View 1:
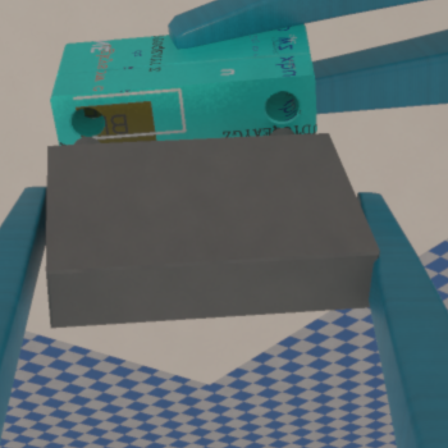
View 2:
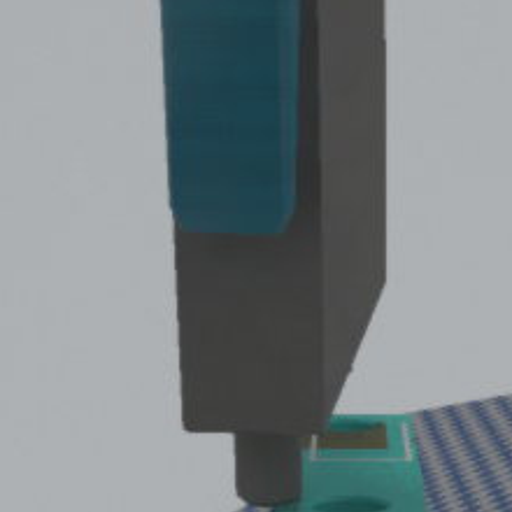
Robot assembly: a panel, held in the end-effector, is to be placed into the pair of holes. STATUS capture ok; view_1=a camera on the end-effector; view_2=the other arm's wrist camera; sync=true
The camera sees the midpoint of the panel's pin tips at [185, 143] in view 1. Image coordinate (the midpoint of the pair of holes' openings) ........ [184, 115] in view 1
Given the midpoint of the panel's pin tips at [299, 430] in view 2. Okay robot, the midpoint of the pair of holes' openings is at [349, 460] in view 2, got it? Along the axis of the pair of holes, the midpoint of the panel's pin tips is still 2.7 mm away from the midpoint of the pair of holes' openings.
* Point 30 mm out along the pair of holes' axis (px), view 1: [180, 204]
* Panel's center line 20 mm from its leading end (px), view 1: [197, 201]
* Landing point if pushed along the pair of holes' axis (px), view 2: [300, 460]
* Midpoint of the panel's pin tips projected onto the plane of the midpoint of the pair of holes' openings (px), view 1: [185, 136]

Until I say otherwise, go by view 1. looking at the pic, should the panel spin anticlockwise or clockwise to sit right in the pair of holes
anticlockwise

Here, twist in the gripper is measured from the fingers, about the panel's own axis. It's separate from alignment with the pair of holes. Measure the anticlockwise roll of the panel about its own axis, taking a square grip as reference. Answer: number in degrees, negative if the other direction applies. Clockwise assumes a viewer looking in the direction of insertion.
0

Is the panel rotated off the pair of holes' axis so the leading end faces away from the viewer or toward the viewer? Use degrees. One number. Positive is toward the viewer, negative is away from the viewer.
0

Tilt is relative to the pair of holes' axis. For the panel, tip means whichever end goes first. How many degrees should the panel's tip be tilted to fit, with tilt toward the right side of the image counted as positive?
7°

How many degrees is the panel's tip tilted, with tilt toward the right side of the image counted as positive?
-7°

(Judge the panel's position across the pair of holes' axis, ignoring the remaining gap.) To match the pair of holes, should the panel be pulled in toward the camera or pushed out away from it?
Pulled in

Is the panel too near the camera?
No
